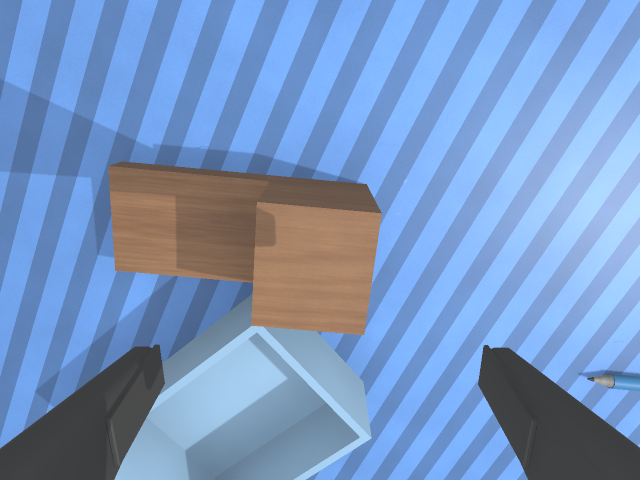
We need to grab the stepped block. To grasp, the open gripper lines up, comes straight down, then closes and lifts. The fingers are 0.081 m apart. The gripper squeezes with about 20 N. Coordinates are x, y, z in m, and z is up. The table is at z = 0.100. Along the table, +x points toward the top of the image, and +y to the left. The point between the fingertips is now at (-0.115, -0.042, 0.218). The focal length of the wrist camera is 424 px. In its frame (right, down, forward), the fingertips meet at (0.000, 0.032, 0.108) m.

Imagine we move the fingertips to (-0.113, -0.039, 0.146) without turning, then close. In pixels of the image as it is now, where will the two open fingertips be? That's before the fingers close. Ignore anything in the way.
(217, 256) and (411, 257)

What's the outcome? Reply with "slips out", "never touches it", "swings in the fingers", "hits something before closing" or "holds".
holds

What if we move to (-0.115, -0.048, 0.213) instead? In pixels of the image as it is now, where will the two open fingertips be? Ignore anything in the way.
(193, 351) and (496, 352)

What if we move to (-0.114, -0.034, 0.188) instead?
(172, 306) and (422, 306)
